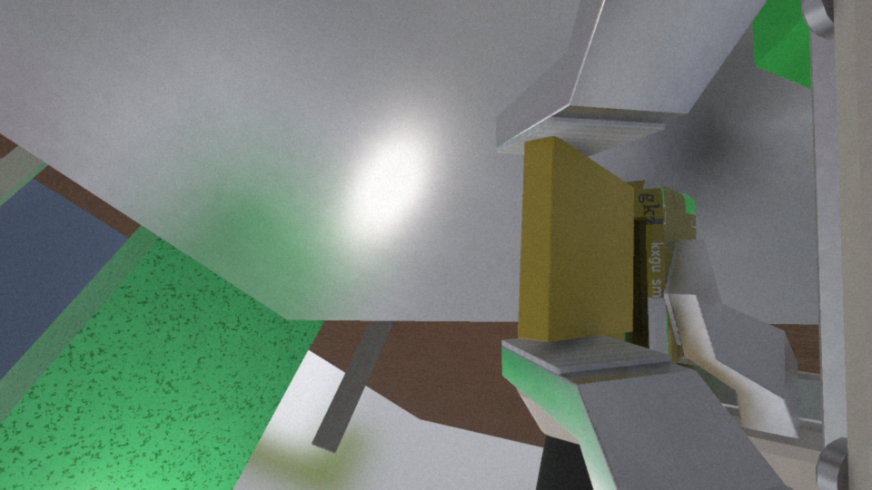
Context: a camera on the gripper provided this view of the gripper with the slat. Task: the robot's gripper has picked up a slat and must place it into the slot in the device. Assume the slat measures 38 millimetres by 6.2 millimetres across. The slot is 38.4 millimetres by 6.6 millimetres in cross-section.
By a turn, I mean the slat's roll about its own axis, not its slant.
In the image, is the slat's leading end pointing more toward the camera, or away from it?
Away
